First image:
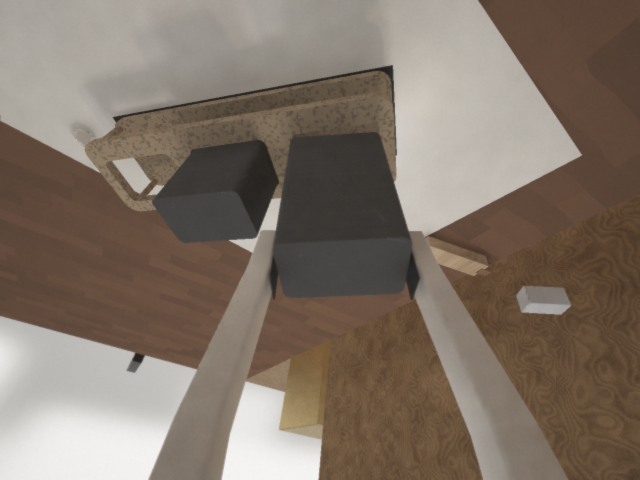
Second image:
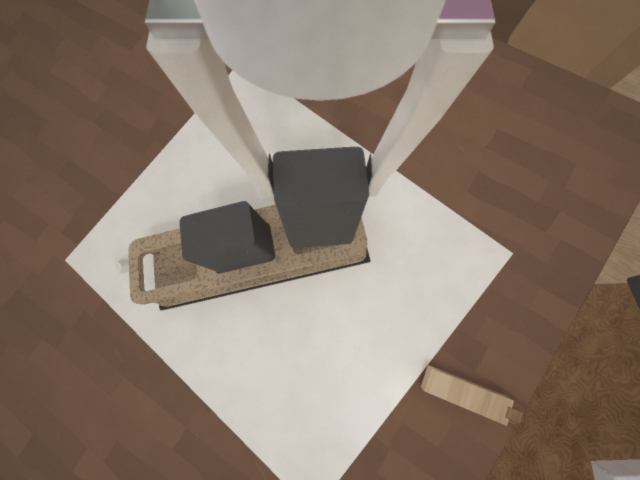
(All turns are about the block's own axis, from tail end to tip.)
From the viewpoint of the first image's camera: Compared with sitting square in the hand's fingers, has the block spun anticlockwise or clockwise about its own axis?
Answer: anticlockwise
